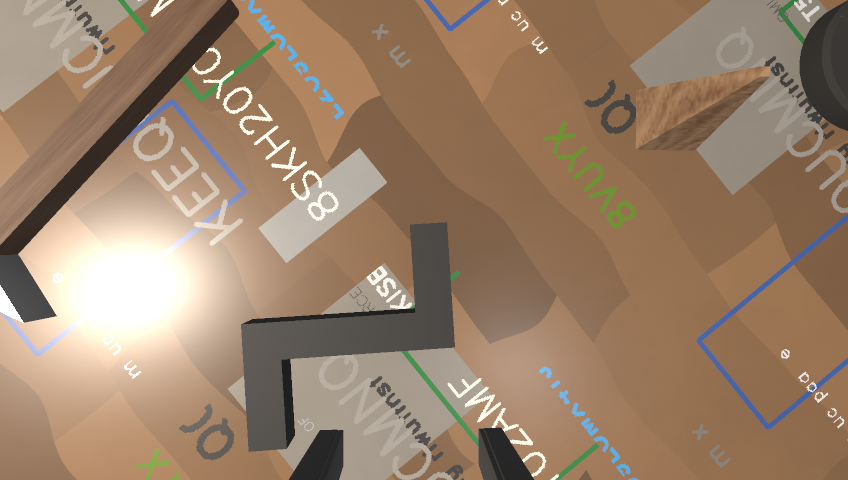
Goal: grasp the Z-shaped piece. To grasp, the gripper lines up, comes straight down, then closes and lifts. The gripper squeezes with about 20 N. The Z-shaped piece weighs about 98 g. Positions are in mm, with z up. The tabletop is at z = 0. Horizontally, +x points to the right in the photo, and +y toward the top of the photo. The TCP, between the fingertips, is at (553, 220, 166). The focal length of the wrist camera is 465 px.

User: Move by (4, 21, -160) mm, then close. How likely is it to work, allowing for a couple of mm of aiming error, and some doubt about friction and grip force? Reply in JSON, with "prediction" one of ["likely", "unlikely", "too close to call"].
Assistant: {"prediction": "unlikely"}

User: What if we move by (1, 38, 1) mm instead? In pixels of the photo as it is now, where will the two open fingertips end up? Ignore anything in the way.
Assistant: (345, 320) and (481, 319)

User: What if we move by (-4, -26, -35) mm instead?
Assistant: (345, 477) and (453, 475)
